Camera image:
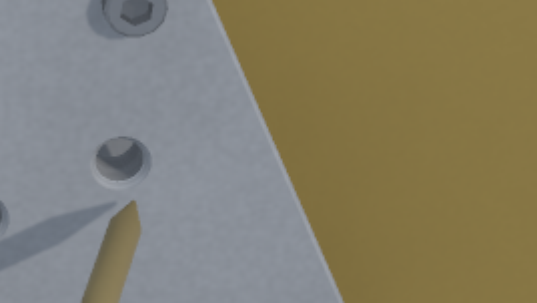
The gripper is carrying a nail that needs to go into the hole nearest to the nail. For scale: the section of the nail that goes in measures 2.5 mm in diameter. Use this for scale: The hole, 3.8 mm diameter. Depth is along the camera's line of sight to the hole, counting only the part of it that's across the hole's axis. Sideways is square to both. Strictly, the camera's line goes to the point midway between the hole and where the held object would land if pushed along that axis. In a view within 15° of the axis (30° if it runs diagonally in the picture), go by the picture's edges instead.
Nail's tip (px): (133, 202)
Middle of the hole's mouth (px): (120, 163)
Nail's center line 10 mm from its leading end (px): (109, 273)
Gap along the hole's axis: 1.2 mm
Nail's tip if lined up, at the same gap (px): (123, 171)
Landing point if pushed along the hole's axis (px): (130, 193)
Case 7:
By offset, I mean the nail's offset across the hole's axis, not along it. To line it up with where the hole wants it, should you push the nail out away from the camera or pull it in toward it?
Pull in
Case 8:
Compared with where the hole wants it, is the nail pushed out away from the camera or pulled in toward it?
Pushed out
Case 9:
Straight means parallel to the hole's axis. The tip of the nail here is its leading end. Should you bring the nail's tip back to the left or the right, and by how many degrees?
The left, 20°
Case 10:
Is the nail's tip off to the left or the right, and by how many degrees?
The right, 20°
